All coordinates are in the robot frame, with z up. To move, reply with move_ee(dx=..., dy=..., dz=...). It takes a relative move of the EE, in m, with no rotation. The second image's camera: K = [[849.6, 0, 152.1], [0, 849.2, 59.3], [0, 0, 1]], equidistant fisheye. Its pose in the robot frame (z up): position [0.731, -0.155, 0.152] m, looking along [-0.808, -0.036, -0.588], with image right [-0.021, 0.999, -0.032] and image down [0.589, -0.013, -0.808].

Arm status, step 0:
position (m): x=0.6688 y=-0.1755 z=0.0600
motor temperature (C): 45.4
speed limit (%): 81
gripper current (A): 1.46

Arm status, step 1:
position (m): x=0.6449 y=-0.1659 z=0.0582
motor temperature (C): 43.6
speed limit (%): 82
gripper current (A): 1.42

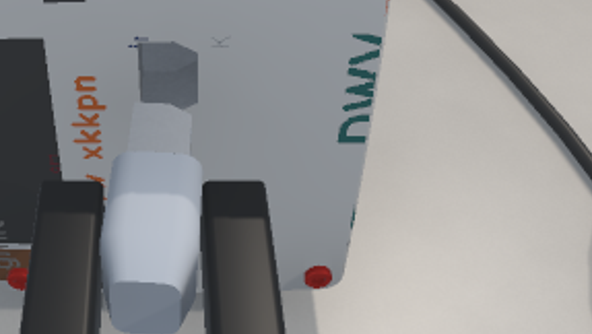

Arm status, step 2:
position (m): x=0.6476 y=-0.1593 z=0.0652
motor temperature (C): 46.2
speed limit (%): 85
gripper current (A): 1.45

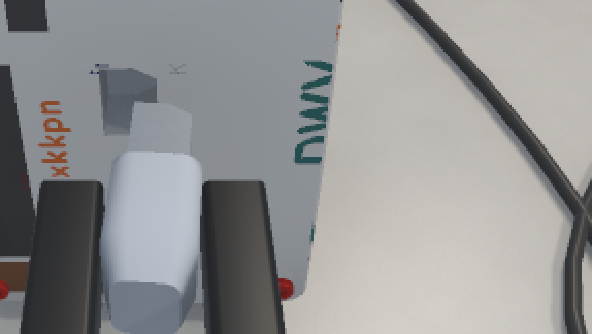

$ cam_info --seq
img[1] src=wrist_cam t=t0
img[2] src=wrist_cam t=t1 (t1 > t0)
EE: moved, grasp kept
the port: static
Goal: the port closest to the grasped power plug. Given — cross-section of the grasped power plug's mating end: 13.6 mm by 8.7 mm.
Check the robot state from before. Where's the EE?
x=0.6476 y=-0.1593 z=0.0652
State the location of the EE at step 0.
x=0.6688 y=-0.1755 z=0.0600
